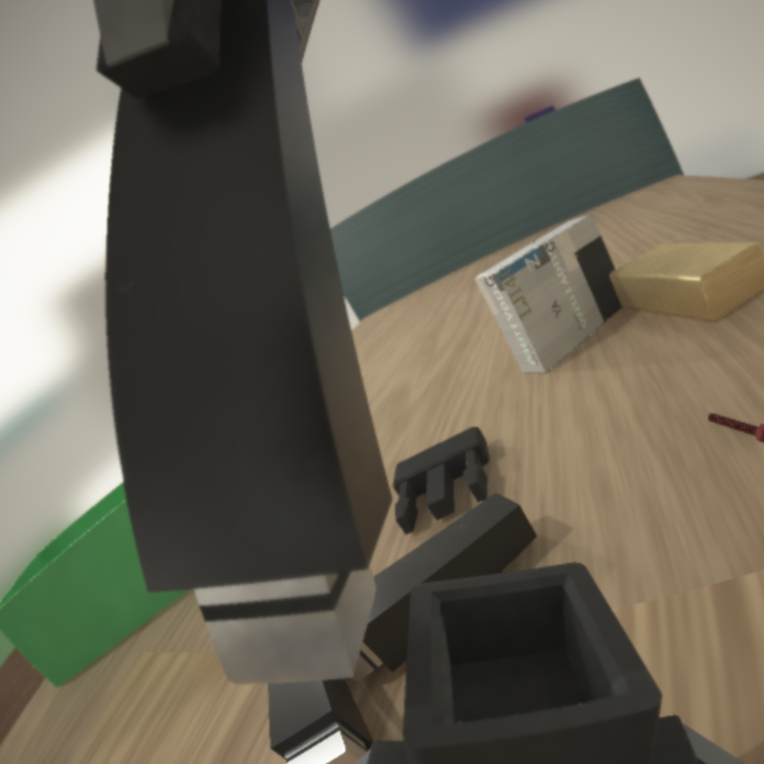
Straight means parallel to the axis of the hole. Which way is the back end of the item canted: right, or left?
It's canted left.
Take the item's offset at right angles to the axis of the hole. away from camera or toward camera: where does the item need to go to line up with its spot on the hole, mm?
toward camera, 4.1 mm
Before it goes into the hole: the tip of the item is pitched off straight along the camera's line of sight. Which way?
Toward the lens
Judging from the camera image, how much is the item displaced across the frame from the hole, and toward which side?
18.0 mm toward the left
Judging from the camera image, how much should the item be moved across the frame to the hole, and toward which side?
18.0 mm toward the right
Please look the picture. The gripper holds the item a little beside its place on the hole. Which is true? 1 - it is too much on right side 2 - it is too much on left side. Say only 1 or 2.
2
